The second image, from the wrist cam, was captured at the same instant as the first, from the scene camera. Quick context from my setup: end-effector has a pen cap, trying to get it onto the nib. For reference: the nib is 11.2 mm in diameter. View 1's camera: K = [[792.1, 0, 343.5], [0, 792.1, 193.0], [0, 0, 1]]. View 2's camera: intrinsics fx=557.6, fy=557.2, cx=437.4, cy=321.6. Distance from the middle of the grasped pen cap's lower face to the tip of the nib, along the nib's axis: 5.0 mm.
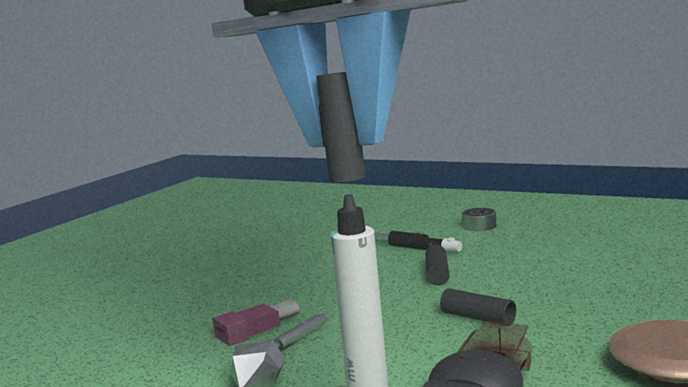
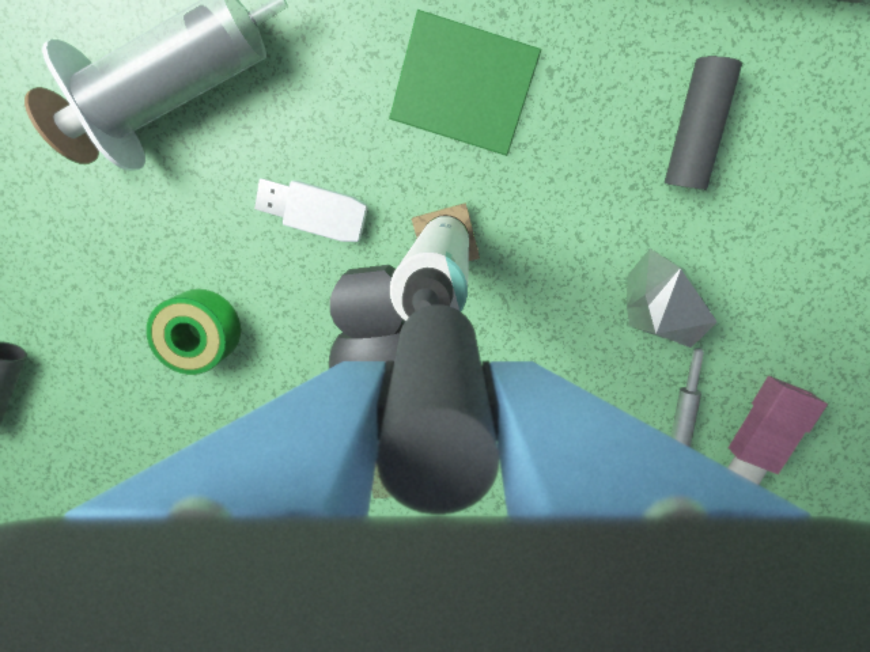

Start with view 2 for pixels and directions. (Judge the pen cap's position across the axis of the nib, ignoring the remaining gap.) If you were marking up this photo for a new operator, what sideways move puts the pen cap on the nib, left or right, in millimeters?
Left, 4.3 mm
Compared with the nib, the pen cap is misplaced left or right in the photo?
Right
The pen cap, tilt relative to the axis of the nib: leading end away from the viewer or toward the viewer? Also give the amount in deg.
2° toward
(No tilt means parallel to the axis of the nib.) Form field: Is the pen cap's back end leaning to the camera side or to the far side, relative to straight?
The back end leans 2° to the far side.
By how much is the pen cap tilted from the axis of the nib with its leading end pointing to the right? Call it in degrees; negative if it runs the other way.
-4
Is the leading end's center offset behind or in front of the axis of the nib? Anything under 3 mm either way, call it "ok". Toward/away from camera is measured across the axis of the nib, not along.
Behind
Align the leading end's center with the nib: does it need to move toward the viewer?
Yes
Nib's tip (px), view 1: (348, 195)
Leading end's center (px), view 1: (347, 179)
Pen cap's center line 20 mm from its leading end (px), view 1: (341, 129)
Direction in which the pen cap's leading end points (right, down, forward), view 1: [0.12, 0.98, 0.17]
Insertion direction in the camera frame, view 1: [0.10, 0.97, 0.24]
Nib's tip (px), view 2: (423, 308)
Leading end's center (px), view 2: (437, 341)
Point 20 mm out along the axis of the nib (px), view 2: (413, 339)
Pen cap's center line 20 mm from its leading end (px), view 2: (437, 385)
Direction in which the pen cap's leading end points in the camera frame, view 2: [0.00, -0.32, 0.95]
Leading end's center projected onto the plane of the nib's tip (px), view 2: (439, 333)
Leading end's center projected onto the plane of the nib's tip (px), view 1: (348, 191)
